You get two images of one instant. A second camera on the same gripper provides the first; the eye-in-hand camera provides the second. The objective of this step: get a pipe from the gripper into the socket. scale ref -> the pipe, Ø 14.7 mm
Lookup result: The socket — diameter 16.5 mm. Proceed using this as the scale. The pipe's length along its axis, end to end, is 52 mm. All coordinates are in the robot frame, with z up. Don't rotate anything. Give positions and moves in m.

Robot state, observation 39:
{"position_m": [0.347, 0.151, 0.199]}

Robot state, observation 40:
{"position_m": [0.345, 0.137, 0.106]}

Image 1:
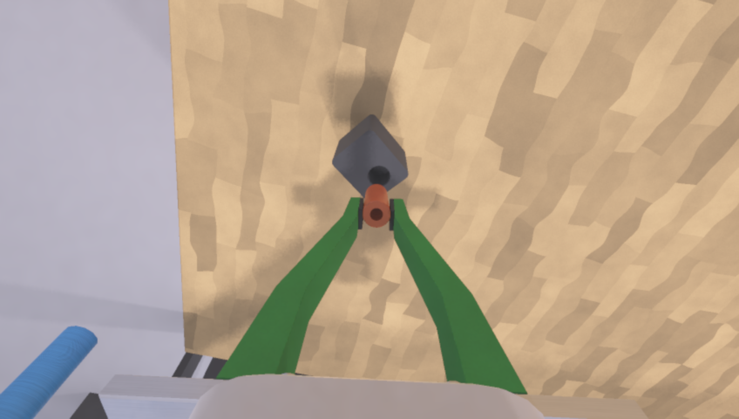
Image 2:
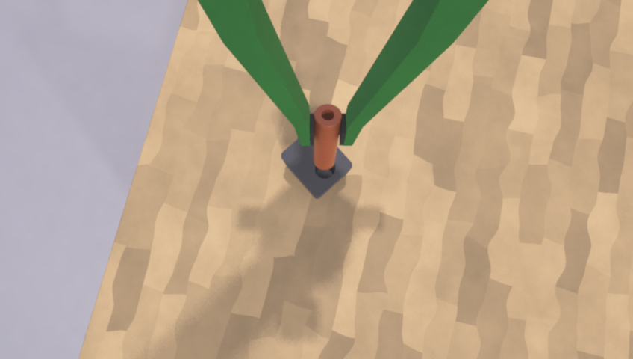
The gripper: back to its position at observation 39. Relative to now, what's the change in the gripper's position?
[0.002, 0.014, 0.093]
